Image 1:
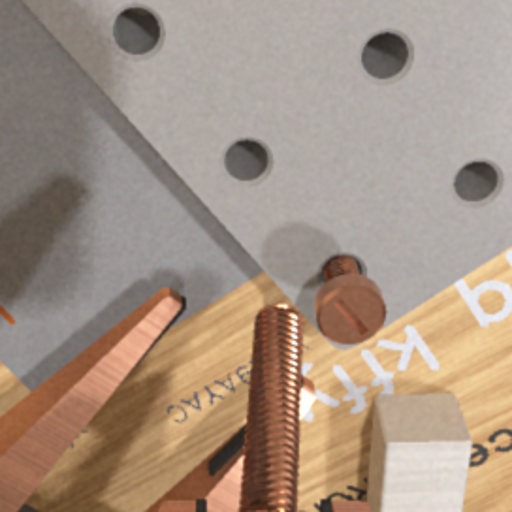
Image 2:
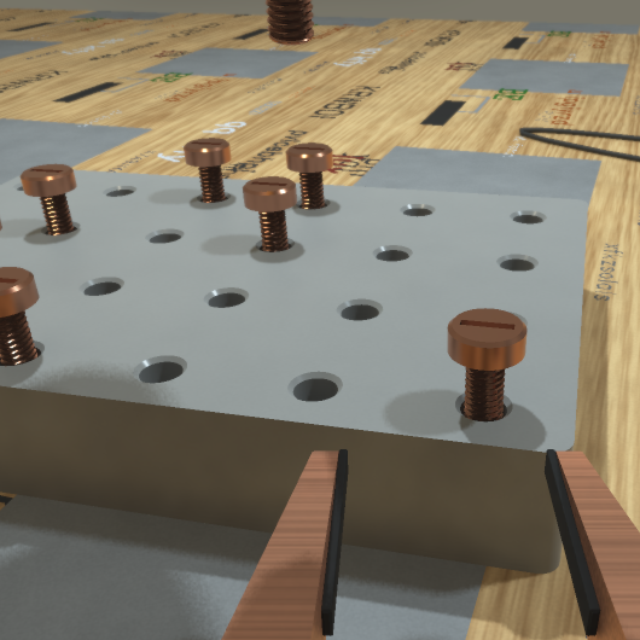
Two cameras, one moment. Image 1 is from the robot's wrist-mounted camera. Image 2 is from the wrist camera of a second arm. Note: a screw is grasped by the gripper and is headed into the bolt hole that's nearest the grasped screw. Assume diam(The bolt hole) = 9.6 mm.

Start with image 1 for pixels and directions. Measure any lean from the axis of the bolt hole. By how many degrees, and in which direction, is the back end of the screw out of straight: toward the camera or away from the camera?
10.6°, away from the camera
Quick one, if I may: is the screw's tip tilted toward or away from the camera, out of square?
Toward
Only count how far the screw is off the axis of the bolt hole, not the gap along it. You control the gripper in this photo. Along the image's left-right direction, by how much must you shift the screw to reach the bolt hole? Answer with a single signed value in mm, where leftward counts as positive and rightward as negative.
+3.1 mm
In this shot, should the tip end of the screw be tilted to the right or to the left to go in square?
It should be tilted to the left.
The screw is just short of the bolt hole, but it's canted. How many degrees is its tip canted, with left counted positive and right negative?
-6.6°
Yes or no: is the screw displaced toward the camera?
Yes
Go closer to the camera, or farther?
Farther.
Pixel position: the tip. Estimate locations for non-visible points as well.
(279, 320)
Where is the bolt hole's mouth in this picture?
(246, 162)
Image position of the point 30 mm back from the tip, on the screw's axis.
(270, 468)
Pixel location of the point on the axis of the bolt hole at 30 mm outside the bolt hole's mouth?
(251, 225)
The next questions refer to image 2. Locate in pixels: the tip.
(291, 37)
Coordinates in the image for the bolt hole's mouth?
(315, 386)
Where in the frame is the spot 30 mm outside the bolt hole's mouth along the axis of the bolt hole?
(304, 255)
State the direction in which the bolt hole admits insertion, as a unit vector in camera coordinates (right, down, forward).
[0.02, 0.86, 0.50]
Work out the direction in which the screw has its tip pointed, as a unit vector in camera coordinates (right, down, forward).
[-0.03, 0.74, 0.67]
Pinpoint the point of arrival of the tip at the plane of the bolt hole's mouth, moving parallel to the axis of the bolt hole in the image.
(318, 376)
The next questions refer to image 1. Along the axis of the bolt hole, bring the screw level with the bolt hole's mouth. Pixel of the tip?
(259, 150)
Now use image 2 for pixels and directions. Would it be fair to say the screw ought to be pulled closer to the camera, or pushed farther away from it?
pulled
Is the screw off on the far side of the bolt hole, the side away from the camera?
Yes
